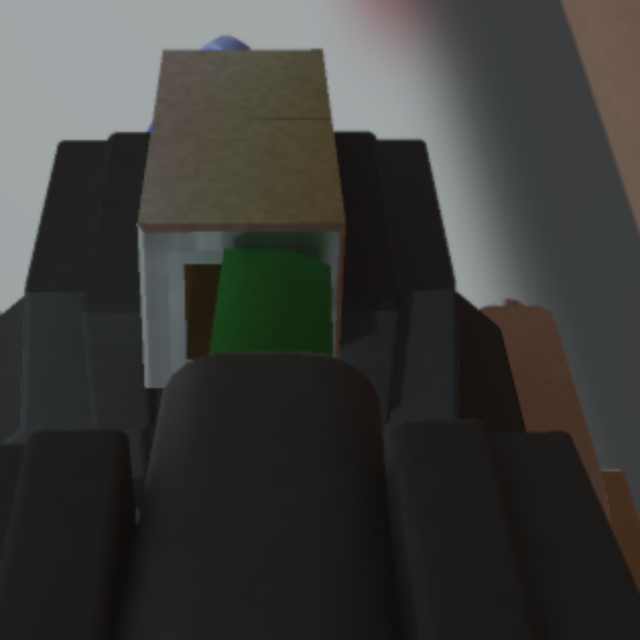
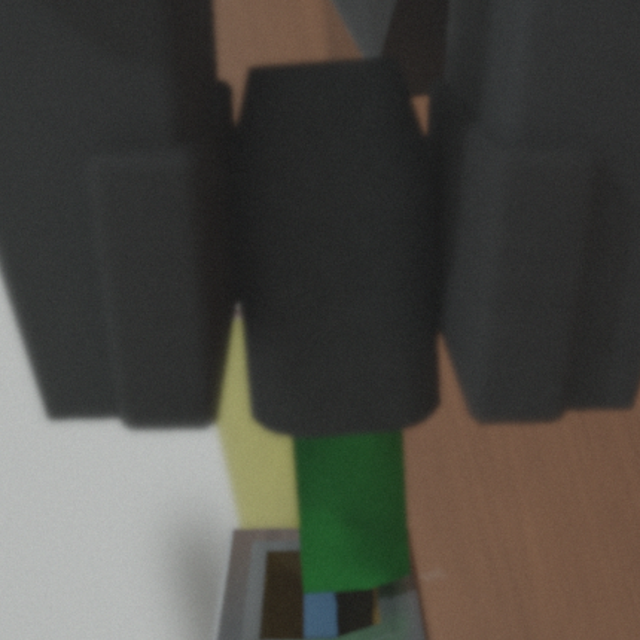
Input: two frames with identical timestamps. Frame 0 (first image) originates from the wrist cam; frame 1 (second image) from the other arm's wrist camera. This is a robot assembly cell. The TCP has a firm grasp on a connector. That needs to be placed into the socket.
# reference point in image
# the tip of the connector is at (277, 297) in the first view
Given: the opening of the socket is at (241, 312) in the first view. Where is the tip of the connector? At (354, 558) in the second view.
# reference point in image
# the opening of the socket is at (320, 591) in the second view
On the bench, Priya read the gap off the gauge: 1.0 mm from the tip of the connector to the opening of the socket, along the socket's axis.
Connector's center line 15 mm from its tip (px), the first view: (268, 467)
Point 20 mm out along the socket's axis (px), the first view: (239, 587)
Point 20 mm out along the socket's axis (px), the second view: (317, 328)
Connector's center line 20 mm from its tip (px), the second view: (337, 289)
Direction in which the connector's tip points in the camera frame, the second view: [0.07, 0.97, 0.24]
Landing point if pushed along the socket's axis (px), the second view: (354, 569)
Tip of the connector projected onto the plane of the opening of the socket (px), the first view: (277, 287)

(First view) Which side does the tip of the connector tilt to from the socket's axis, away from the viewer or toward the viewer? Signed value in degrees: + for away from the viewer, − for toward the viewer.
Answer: +6

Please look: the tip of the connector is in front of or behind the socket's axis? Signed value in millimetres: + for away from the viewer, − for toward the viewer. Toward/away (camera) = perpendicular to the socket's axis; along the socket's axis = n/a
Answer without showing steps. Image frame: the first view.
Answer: -2

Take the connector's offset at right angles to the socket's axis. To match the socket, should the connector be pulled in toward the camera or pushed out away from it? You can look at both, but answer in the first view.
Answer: Pushed out
